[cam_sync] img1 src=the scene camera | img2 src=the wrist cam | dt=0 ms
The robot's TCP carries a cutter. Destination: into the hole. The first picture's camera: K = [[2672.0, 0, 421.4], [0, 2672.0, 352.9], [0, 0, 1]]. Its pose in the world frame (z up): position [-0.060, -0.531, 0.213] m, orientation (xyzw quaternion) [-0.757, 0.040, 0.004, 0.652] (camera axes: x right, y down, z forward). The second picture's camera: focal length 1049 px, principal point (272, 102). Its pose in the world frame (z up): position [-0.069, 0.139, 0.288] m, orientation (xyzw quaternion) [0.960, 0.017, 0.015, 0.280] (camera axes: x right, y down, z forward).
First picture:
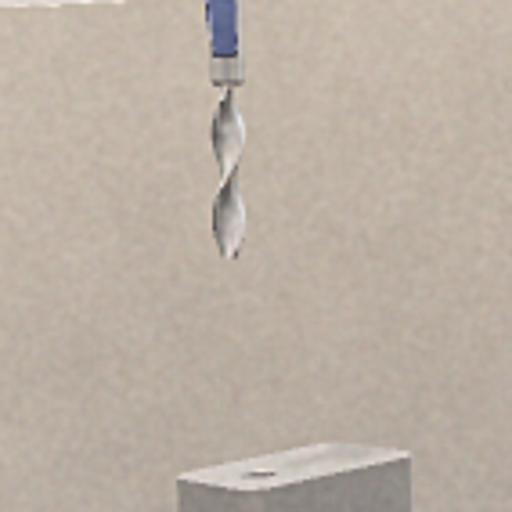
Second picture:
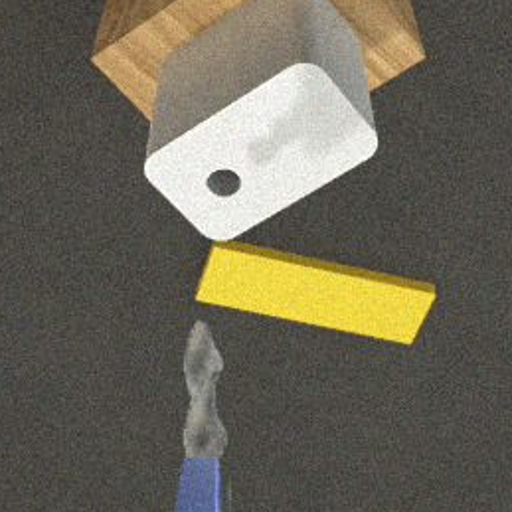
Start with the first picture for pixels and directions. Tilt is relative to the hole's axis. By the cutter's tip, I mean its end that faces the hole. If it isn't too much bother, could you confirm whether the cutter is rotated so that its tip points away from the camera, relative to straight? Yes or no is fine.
No
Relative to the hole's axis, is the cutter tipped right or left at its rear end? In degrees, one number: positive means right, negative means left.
+3
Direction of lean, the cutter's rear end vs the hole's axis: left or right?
Right
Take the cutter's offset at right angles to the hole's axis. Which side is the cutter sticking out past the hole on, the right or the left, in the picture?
left
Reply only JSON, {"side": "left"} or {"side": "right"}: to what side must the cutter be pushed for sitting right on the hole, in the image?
{"side": "right"}
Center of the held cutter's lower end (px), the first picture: (229, 257)
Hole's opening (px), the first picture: (258, 474)
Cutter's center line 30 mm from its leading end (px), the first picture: (227, 107)
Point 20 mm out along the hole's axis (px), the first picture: (251, 377)
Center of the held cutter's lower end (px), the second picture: (203, 335)
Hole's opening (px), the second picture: (223, 183)
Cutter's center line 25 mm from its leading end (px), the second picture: (205, 438)
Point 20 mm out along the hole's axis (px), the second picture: (221, 244)
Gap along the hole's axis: 44.6 mm
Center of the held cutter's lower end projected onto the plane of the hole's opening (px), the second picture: (210, 183)
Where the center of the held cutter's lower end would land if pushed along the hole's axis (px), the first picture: (244, 475)
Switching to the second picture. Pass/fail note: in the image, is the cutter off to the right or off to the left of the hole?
Off to the left
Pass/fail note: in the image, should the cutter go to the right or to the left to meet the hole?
To the right
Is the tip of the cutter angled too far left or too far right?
Too far left
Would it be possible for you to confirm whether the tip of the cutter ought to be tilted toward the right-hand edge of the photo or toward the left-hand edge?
It ought to be tilted toward the right-hand edge.
